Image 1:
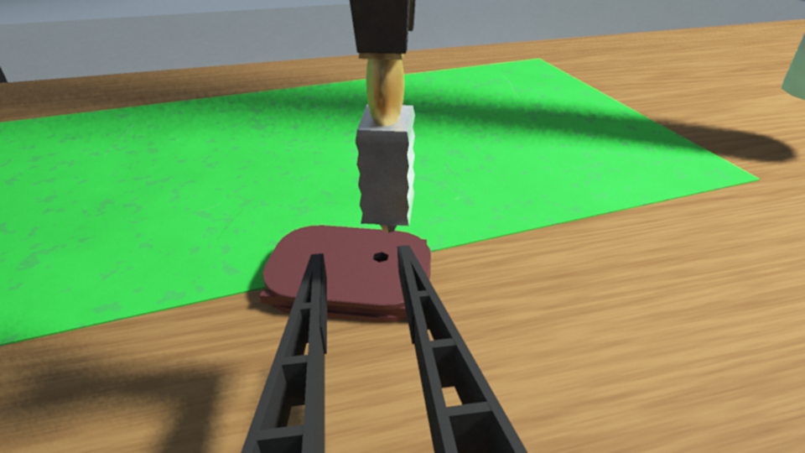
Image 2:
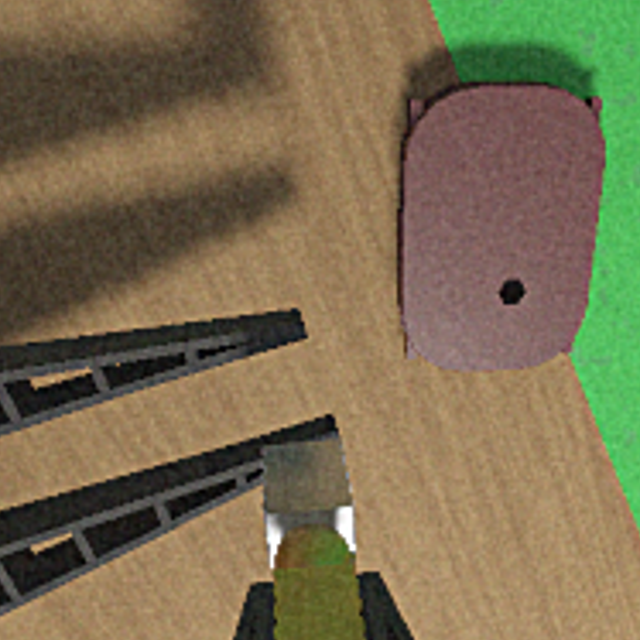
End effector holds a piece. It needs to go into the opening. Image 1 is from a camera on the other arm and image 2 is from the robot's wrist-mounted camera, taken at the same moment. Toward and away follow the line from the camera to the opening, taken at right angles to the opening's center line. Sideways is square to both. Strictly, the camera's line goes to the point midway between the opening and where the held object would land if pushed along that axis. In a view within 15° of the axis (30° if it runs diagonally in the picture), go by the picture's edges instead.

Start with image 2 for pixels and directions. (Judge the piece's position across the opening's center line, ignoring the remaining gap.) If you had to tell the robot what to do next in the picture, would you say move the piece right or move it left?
I'd say move it right.
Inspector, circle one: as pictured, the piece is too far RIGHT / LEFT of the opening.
Left
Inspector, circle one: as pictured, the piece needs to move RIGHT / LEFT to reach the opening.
Right
